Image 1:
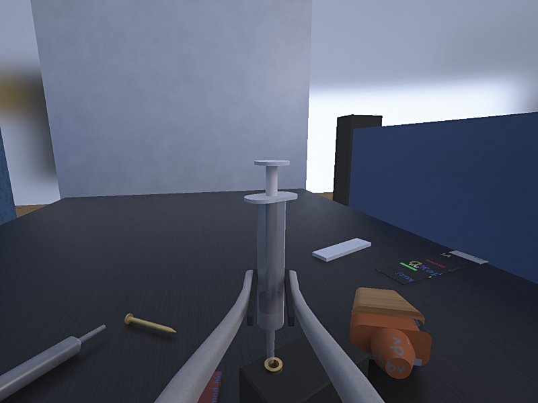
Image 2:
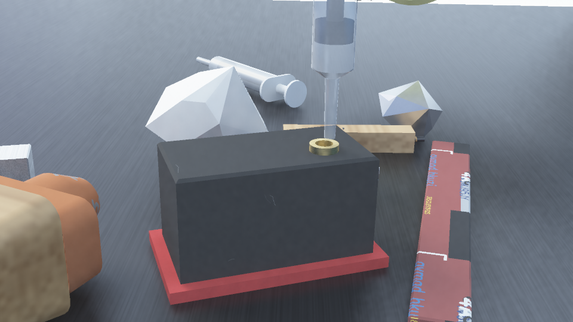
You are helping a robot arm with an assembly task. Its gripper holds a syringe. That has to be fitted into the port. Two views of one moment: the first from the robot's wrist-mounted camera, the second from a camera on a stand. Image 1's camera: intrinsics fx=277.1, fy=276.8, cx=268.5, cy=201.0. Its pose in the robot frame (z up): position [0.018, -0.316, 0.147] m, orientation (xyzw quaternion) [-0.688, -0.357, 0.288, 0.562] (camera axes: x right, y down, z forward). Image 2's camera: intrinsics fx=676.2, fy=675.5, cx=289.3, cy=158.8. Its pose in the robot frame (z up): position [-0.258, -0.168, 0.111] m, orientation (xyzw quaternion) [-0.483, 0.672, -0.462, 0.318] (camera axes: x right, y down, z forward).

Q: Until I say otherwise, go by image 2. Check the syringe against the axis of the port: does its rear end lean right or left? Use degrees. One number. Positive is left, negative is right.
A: 0
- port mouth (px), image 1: (273, 363)
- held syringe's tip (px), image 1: (270, 361)
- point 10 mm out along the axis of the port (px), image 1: (273, 346)
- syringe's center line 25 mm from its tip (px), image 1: (270, 316)
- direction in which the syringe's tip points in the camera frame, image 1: [0.00, 0.98, 0.20]
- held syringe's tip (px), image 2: (329, 137)
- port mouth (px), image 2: (324, 143)
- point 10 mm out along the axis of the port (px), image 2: (325, 112)
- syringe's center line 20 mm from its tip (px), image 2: (332, 73)
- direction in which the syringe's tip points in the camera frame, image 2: [-0.02, 0.93, 0.37]
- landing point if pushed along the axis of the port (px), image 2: (329, 143)
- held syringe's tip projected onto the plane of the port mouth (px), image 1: (270, 364)

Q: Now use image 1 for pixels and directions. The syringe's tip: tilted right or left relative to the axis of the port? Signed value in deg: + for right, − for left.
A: 0
